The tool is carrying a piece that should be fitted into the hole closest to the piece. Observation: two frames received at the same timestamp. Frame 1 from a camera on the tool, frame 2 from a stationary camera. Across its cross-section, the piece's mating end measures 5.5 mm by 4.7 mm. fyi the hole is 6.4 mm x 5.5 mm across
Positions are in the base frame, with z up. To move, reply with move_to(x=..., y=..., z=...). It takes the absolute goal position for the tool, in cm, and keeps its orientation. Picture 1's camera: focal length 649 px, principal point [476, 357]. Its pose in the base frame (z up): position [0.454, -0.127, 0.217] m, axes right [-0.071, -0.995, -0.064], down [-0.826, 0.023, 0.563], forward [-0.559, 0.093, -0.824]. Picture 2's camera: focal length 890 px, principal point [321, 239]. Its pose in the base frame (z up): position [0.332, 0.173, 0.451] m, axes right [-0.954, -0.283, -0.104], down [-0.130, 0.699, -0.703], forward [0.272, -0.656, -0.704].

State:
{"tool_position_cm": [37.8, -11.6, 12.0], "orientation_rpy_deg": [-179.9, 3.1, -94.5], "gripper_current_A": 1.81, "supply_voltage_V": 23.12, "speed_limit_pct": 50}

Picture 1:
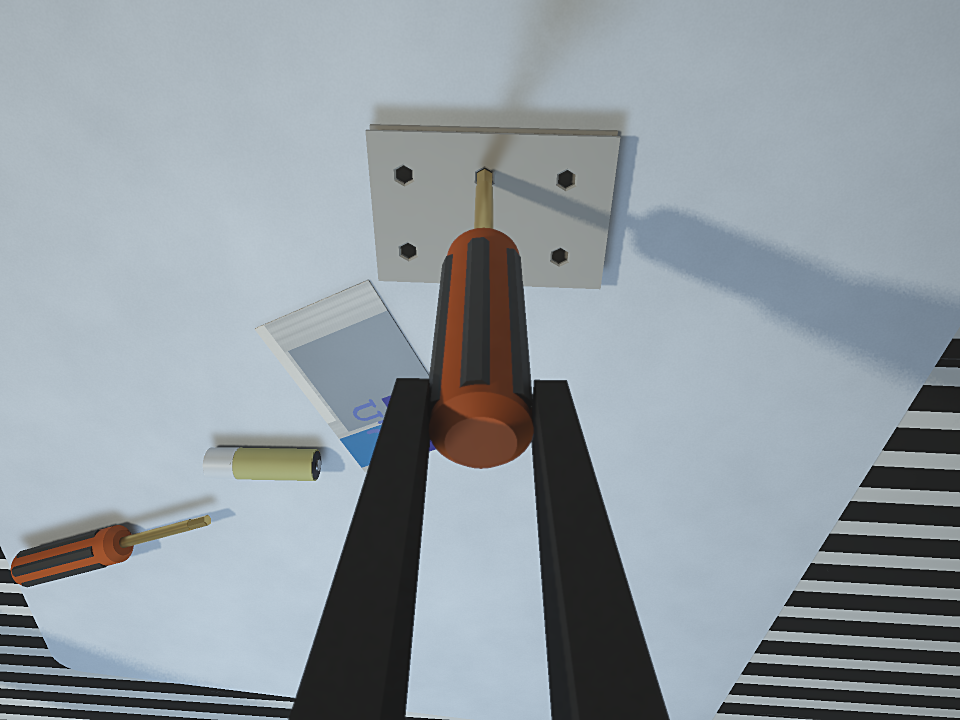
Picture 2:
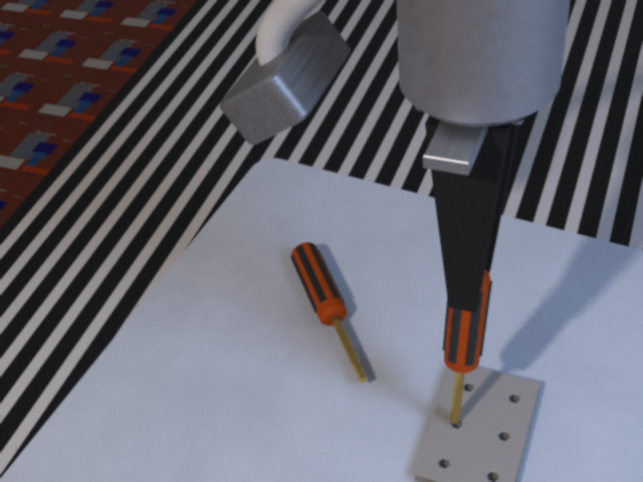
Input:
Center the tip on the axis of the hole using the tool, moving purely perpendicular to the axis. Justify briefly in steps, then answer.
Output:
Now at [37.8, -11.6, 12.0]
Move by [-0.1, 0.0, 0.0]
x: 37.8 - 0.1 = 37.7
y: -11.6 + 0.0 = -11.6
z: 12.0 + 0.0 = 12.0
Answer: move_to(x=37.7, y=-11.6, z=12.0)
